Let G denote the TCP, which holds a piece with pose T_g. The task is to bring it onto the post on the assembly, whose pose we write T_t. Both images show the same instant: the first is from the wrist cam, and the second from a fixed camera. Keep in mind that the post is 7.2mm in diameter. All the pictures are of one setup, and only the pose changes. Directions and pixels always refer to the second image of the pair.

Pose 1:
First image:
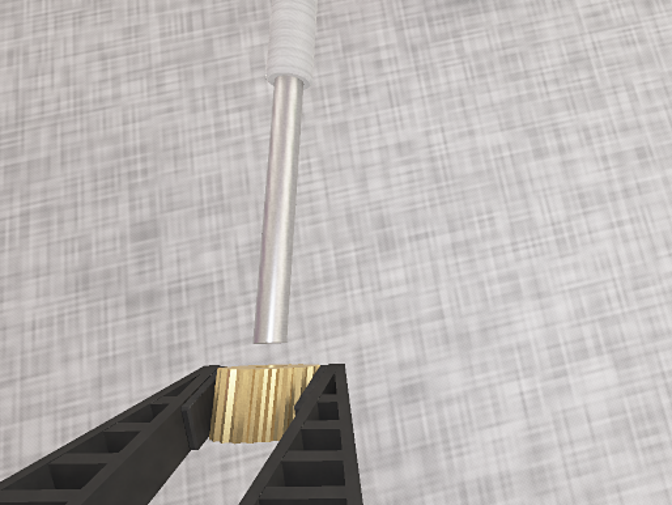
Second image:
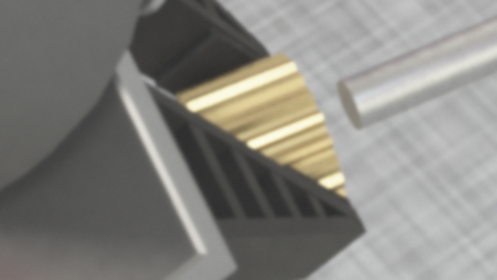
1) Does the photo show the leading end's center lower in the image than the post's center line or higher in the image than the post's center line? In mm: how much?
1 mm lower
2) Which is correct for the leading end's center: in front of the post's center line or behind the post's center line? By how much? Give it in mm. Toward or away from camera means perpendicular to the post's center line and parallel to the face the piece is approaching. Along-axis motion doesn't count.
3 mm behind
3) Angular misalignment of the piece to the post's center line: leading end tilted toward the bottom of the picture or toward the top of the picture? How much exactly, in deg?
1° down
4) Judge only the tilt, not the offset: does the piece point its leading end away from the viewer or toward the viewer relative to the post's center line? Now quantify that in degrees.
3° toward

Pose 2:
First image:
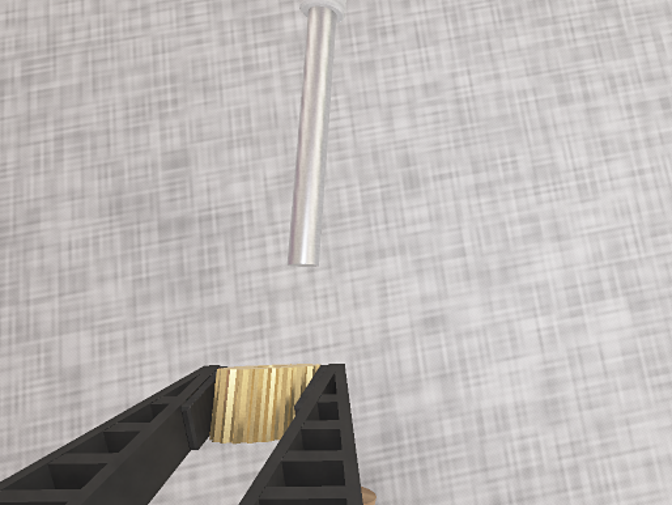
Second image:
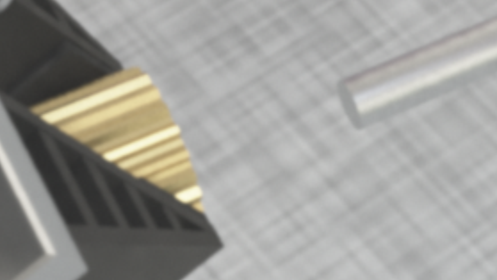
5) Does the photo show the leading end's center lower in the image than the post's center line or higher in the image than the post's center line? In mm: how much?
4 mm higher
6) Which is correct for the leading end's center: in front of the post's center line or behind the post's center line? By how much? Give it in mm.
5 mm behind
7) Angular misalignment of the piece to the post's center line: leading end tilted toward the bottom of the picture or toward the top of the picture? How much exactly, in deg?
0°
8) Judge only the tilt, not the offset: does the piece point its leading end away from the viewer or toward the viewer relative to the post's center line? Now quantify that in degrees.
2° away

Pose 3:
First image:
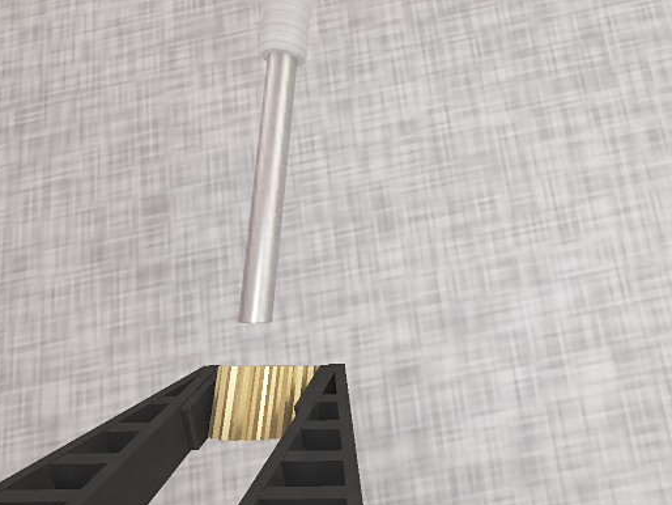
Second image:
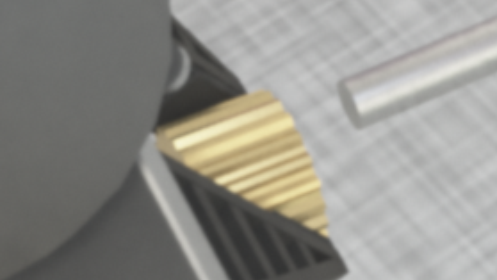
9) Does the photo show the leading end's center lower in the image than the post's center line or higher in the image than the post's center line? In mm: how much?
5 mm lower
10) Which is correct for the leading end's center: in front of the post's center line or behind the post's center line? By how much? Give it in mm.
3 mm behind
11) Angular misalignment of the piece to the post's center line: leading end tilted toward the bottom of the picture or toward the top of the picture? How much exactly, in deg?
2° down
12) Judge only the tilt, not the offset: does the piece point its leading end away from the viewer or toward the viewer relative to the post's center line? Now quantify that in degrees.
2° away

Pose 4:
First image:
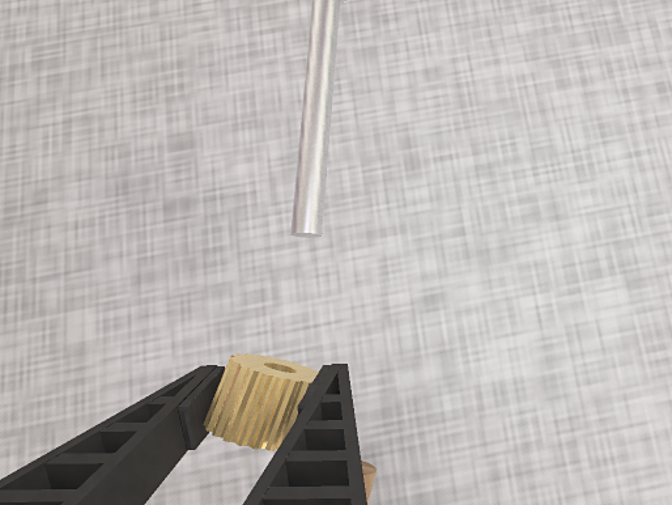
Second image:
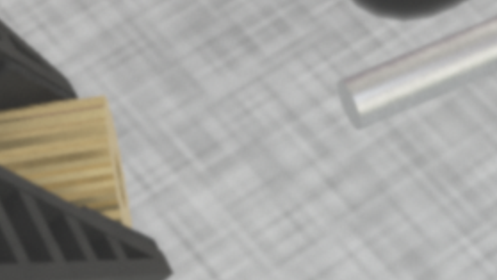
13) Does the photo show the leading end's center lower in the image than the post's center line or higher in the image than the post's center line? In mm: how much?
2 mm higher
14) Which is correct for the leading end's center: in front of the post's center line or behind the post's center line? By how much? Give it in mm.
3 mm behind
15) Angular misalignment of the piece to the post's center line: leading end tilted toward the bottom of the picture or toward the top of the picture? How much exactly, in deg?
14° down
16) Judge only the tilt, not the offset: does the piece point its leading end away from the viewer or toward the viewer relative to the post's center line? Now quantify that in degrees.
11° toward

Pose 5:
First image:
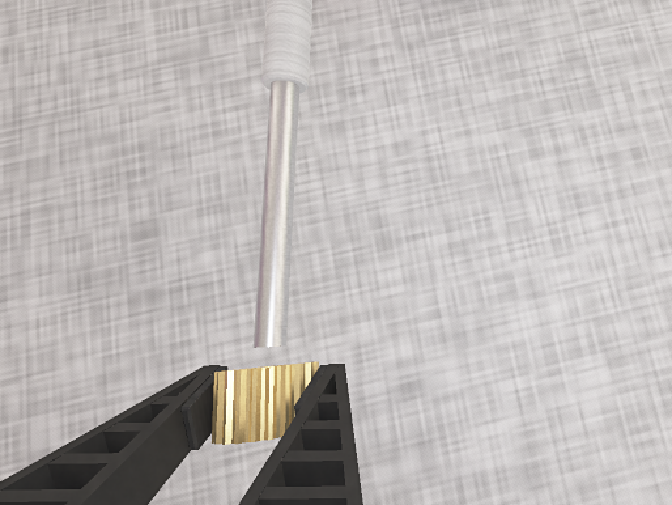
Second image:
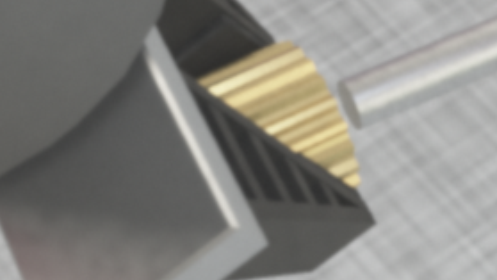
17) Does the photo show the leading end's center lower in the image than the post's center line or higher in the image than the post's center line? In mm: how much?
0 mm
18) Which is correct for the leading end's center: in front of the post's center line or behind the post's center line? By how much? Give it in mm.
0 mm
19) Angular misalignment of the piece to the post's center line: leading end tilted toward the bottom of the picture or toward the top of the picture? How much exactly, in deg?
2° up
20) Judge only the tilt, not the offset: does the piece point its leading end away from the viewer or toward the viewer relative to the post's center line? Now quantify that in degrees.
1° away
